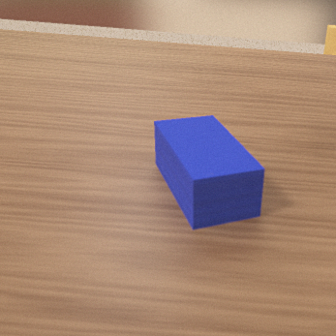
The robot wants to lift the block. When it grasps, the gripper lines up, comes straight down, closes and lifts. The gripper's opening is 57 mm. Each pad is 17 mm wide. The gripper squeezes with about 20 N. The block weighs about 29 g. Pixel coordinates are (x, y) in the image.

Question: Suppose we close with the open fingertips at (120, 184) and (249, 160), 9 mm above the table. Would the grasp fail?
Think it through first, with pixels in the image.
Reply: Way in: clear.
The fingers overlap it by 13 mm from their tips.
Width at the pads: 27 mm
Once gripped, the pads press on it head-on.
Weight: about 29 g
Center of mass: (204, 166), 1 mm horizontally from the middle of where it's gripped
The pads can hold that.
Answer: No.
